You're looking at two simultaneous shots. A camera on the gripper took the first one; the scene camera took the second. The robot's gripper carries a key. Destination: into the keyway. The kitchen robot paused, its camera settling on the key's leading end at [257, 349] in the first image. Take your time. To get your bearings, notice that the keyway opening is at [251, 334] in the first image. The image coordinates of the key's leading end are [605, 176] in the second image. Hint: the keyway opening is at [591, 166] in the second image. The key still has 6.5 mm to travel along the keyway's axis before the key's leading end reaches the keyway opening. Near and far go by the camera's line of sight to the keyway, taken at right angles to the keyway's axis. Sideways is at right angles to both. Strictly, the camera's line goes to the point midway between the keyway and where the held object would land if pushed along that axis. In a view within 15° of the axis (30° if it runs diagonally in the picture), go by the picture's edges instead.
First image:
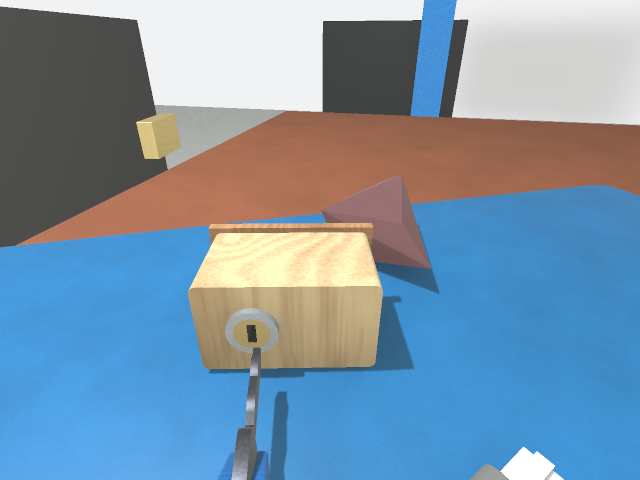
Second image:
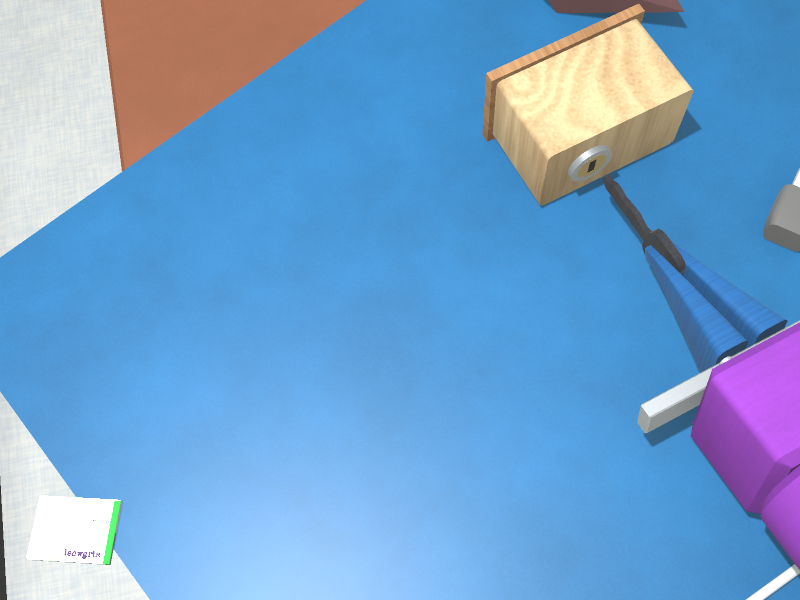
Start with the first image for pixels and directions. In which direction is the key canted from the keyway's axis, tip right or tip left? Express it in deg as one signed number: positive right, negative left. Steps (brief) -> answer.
Tip at [257, 349]
30 mm back along its center line: [249, 436]
If it were straight, that would be at [242, 431]
The difference has a component of 7.6 px right
At about 3.64 px/mm, that's 7.6 / 3.64 = 2.1 mm
Its tail end leans asin(2.1 / 30) = 4° that way, so its tip points left
Answer: -4
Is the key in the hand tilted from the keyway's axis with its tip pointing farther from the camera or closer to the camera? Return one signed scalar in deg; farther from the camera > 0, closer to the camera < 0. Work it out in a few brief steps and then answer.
If it were straight, the key would be seen about 46° from end-on
It's seen about 50° from end-on
Its tail end leans 50 - 46 = 4° farther from the camera, so its tip points closer to the camera
Answer: -4
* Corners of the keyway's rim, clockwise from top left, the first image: [246, 325], [255, 325], [257, 342], [248, 342]
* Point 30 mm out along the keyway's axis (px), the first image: [236, 407]
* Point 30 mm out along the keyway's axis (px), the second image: [631, 222]
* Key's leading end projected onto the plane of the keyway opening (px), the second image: [597, 164]
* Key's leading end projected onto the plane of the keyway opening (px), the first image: [259, 336]
